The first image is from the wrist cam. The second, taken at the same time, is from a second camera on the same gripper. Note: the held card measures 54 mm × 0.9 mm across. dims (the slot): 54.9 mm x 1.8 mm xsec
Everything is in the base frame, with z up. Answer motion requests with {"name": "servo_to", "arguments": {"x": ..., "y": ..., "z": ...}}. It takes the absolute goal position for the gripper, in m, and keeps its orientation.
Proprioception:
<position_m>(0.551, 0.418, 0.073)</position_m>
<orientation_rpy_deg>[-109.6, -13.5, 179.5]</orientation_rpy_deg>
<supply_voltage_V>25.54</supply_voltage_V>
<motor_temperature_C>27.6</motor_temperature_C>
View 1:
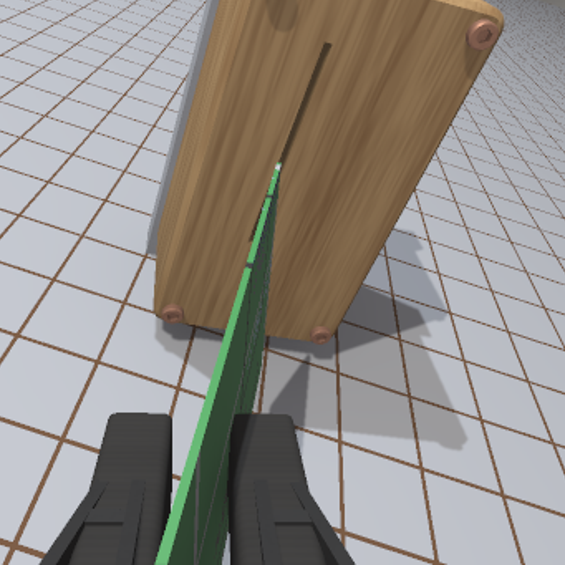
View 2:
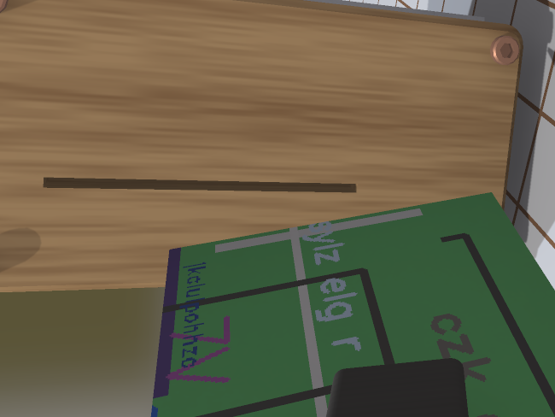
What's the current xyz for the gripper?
(0.551, 0.418, 0.073)
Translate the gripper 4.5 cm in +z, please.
{"name": "servo_to", "arguments": {"x": 0.551, "y": 0.418, "z": 0.118}}
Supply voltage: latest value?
25.54 V
